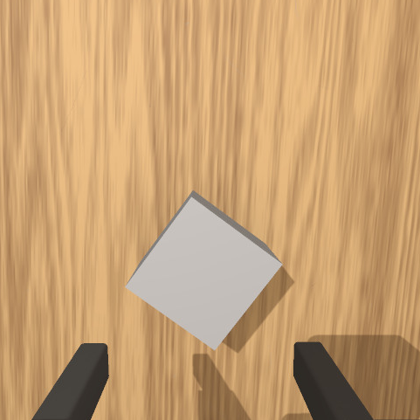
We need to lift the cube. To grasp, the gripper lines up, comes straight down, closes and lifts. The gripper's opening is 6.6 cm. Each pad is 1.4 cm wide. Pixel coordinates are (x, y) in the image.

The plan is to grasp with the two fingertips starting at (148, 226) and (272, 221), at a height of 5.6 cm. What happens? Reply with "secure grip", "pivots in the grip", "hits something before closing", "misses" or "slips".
slips
